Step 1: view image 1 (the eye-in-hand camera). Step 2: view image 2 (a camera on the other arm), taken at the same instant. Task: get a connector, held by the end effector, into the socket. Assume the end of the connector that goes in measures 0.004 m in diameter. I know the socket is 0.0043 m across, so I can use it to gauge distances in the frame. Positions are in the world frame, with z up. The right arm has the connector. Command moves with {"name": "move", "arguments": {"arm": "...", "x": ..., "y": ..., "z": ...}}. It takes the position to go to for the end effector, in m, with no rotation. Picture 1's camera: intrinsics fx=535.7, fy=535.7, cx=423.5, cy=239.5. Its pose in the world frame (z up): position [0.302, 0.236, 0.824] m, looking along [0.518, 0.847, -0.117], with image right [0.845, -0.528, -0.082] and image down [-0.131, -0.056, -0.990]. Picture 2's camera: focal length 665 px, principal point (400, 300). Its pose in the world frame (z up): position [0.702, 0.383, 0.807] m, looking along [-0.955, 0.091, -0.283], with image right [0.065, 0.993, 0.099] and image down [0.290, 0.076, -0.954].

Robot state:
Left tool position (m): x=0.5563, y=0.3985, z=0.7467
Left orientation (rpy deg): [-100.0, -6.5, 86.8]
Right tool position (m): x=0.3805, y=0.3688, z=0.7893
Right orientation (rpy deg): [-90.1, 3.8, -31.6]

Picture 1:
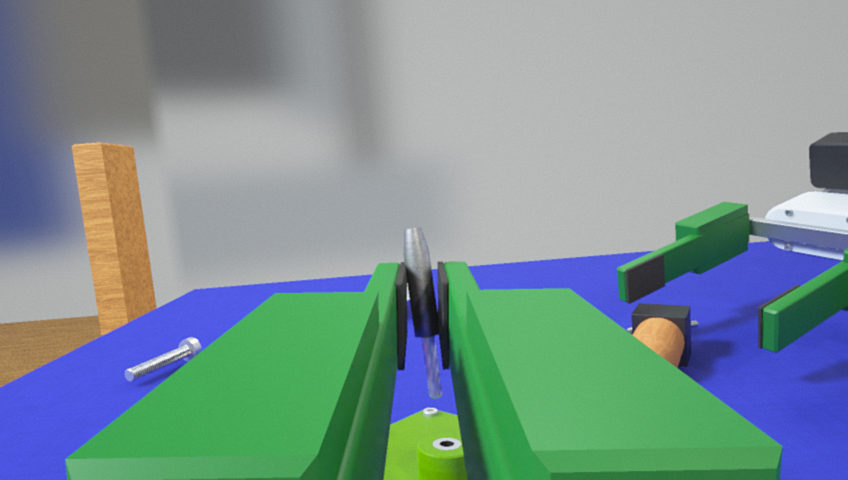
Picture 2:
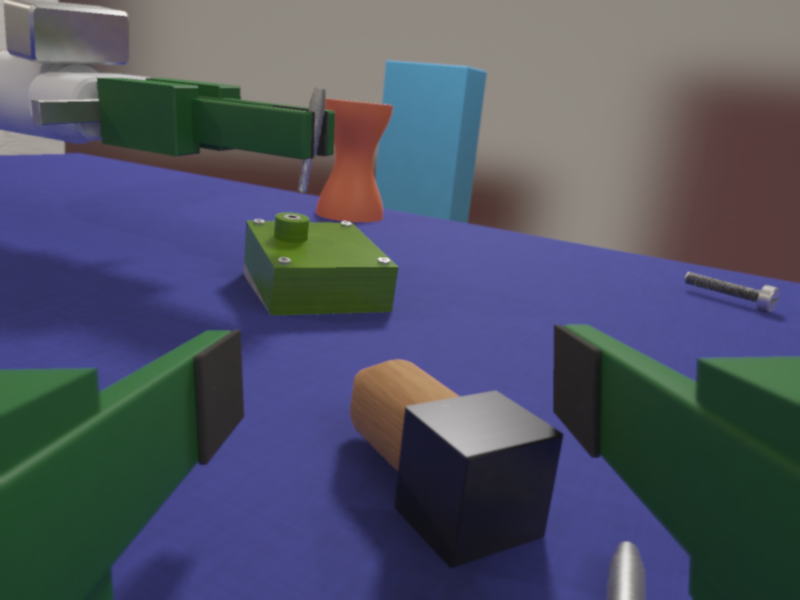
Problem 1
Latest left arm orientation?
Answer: [-100.0, -6.5, 86.8]

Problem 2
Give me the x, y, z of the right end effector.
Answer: x=0.3805, y=0.3688, z=0.7893

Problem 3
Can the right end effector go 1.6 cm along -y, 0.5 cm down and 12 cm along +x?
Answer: {"name": "move", "arguments": {"arm": "right", "x": 0.5005, "y": 0.3528, "z": 0.7843}}
